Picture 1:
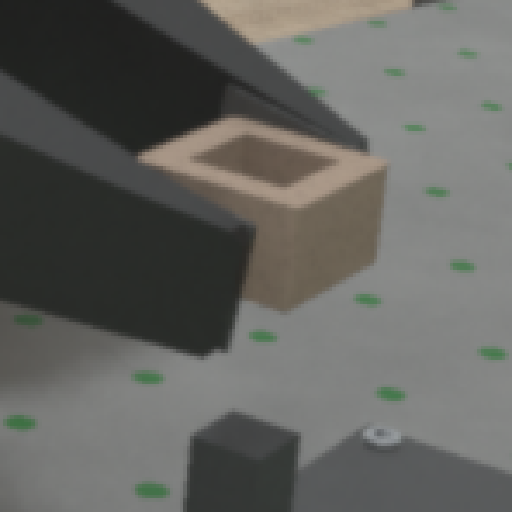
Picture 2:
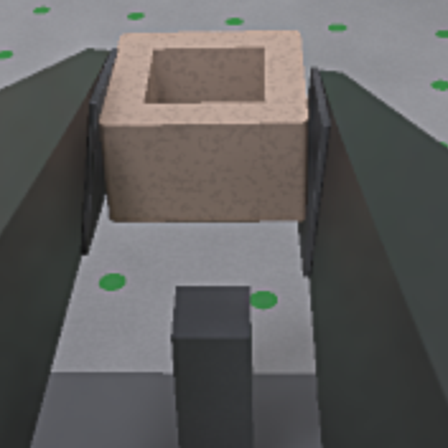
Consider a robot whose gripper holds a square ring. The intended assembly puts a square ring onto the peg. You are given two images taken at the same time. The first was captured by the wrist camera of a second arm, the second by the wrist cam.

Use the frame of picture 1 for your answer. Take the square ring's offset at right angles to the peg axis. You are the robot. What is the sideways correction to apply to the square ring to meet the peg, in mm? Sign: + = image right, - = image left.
+1 mm

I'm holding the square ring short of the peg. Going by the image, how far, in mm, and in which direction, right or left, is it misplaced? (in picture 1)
1 mm, left
